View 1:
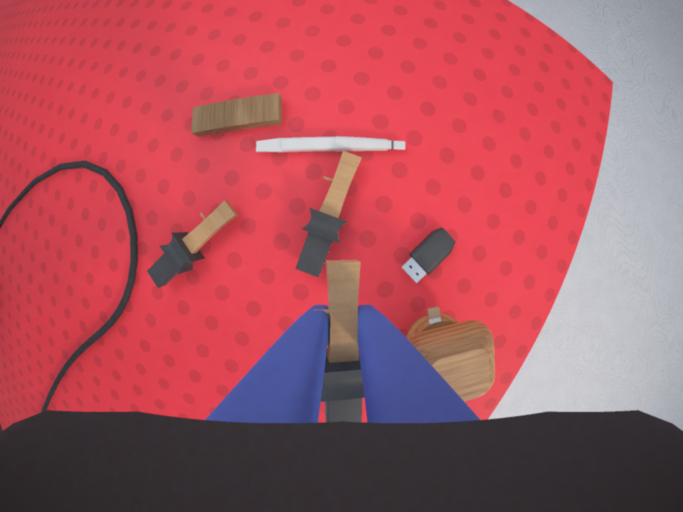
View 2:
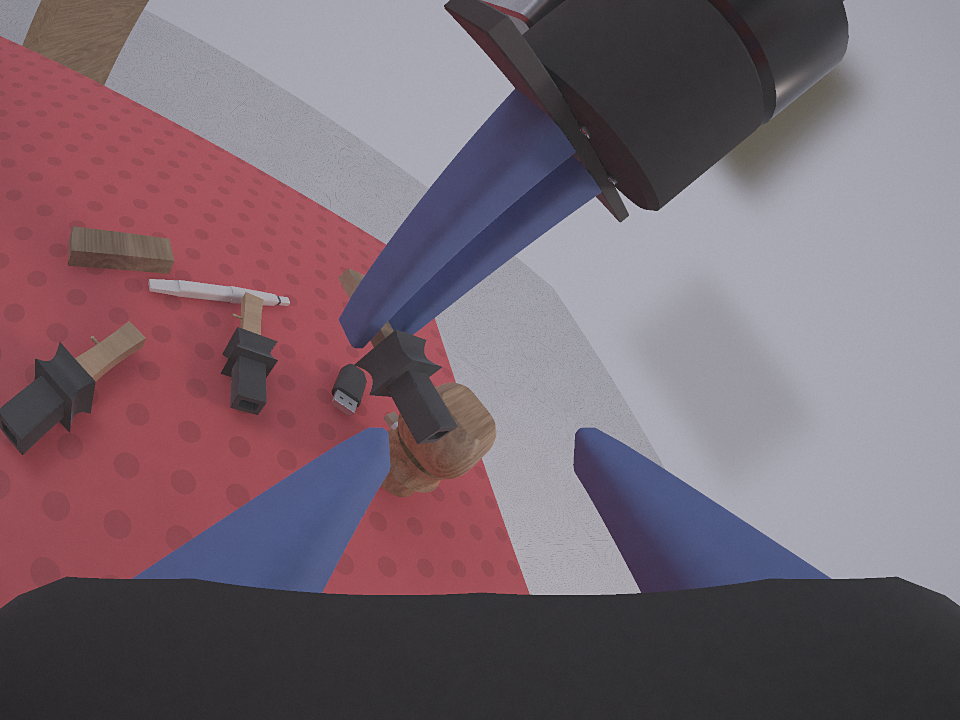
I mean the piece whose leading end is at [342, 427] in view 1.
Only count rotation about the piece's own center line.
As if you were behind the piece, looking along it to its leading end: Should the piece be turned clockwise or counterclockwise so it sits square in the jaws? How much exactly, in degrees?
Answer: clockwise, 10 deg
